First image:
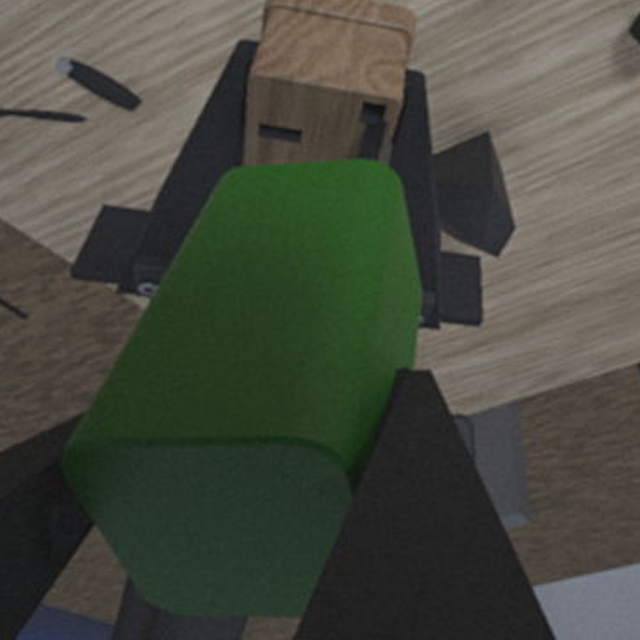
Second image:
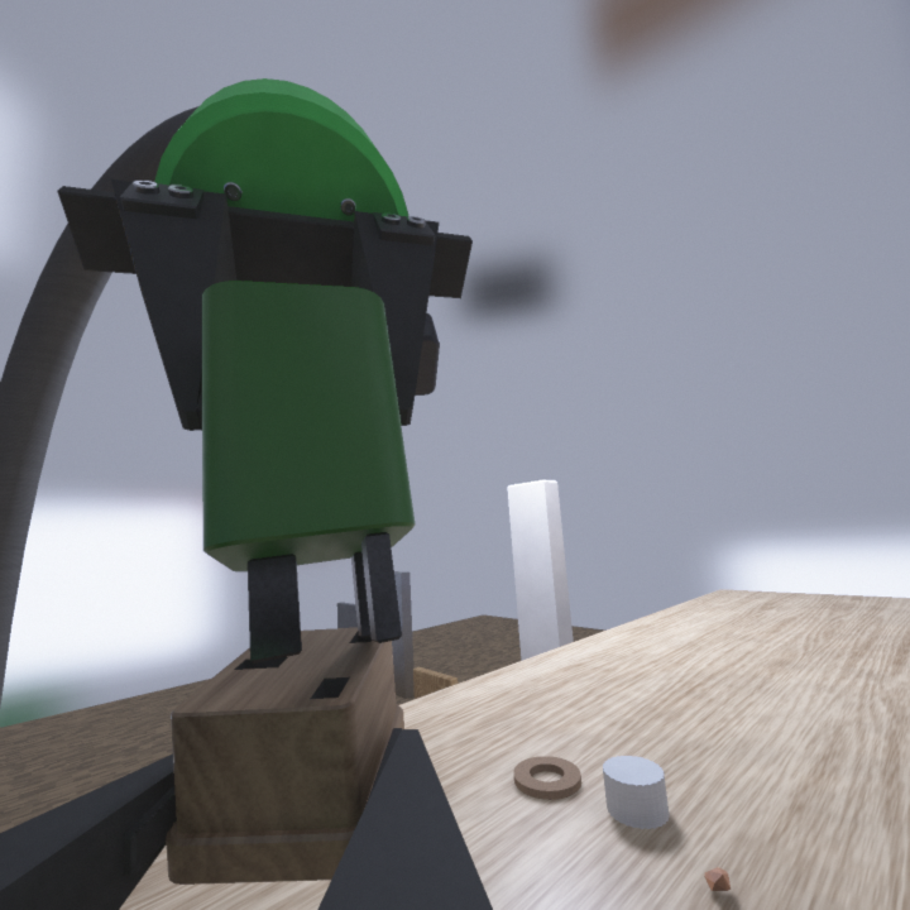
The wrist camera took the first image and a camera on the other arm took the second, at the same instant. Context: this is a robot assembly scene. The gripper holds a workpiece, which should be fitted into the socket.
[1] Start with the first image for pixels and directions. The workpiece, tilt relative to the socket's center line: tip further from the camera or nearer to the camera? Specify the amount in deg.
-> further, 16°

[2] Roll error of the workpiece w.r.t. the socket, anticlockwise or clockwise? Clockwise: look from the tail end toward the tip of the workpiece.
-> anticlockwise

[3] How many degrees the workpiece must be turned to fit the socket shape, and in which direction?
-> 22° clockwise

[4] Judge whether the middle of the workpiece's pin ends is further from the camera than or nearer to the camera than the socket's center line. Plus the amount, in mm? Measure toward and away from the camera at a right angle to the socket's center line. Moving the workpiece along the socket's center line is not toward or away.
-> further, 6.4 mm

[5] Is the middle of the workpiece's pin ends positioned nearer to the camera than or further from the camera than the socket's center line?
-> further

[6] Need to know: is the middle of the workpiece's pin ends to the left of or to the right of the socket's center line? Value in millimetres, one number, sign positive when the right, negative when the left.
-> 6.8

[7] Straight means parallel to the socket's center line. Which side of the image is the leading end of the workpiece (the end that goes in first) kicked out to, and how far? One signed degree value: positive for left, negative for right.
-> -6°

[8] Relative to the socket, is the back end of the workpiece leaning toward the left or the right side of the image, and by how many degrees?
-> Toward the left side, 6 degrees
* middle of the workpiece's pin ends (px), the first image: (343, 180)
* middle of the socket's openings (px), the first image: (317, 139)
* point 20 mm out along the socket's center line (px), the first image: (298, 230)
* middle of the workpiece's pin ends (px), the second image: (323, 649)
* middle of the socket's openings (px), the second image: (300, 661)
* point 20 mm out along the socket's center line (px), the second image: (293, 555)
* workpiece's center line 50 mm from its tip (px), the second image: (303, 391)
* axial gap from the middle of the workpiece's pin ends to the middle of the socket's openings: 4.5 mm
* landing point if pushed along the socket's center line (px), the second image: (324, 674)
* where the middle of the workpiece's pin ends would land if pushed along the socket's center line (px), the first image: (346, 162)

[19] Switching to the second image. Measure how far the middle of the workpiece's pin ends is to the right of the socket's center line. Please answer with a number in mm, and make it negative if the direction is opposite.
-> 4.1
